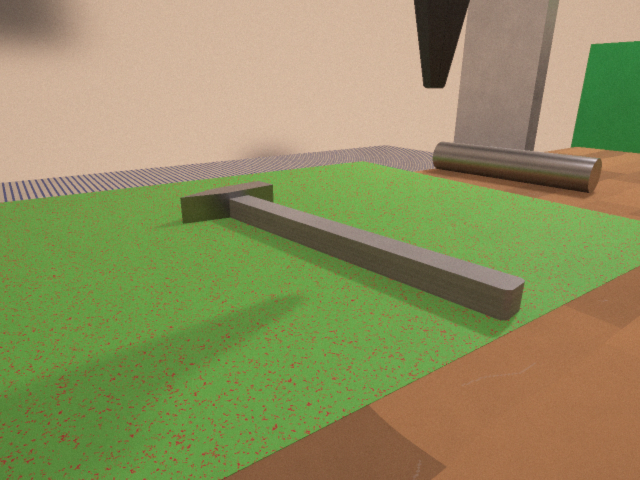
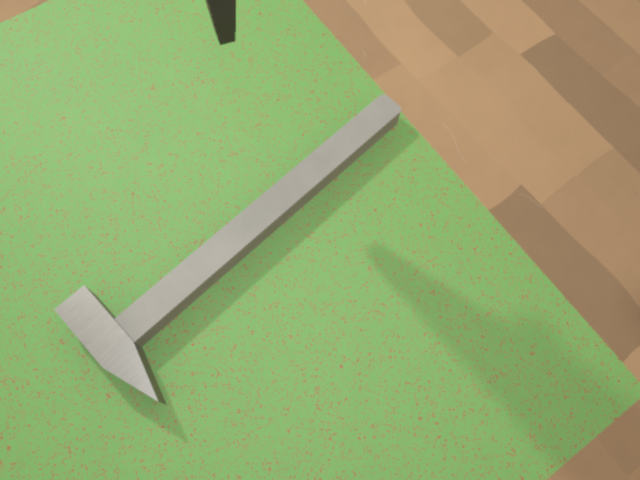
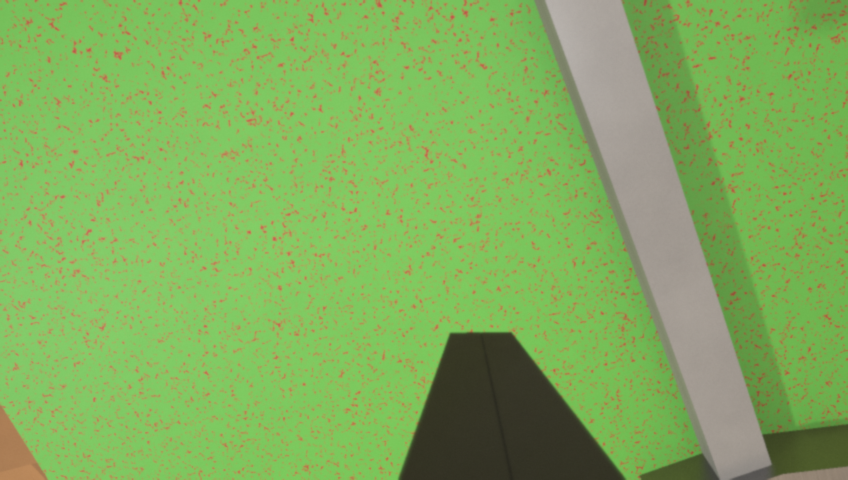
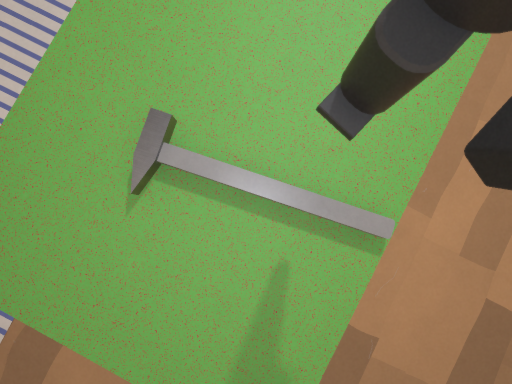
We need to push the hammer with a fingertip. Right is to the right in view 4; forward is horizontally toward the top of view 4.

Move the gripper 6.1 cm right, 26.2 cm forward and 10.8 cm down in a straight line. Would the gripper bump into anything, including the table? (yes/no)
yes
